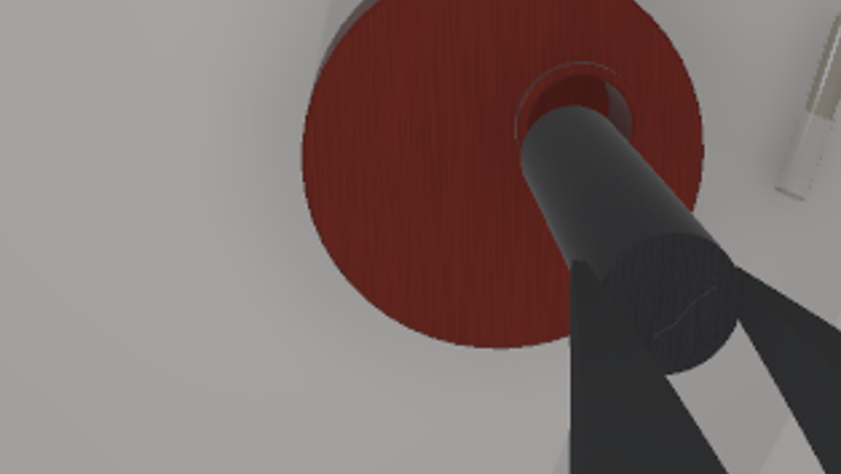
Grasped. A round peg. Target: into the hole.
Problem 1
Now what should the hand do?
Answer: Move the round peg 4.5 mm right and 4.7 mm up in the image. Then push it straight in.
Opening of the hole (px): (581, 129)
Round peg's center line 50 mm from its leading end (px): (613, 218)
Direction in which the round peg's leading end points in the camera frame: [0.08, -0.38, 0.92]
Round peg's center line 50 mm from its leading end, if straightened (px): (613, 218)
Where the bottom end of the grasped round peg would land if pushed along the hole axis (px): (564, 145)
